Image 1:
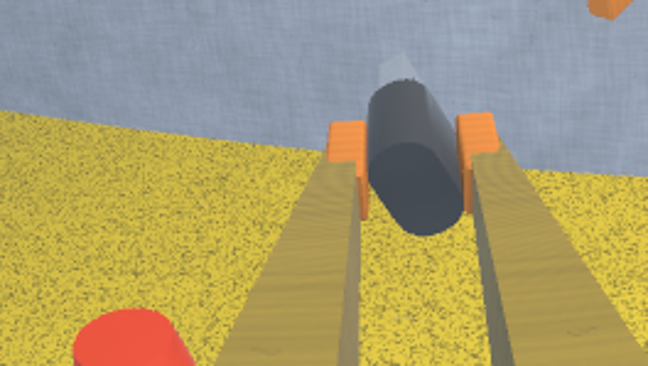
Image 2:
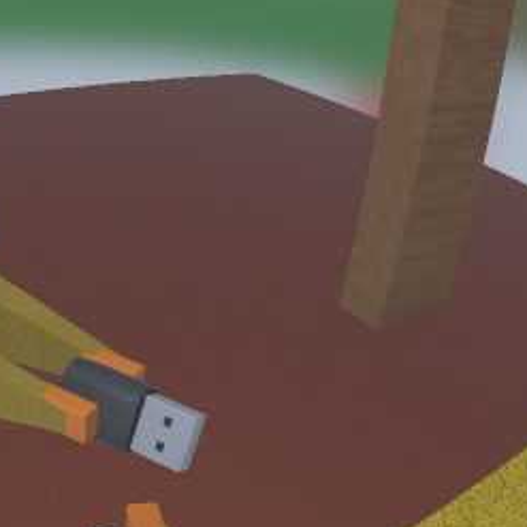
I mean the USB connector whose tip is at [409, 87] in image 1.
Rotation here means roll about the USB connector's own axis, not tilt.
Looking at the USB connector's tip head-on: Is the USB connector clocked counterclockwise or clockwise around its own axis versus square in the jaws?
clockwise
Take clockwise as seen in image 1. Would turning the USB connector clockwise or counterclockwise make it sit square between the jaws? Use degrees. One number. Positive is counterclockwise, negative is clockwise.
-26
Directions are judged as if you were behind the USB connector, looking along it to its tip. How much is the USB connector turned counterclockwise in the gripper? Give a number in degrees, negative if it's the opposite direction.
26
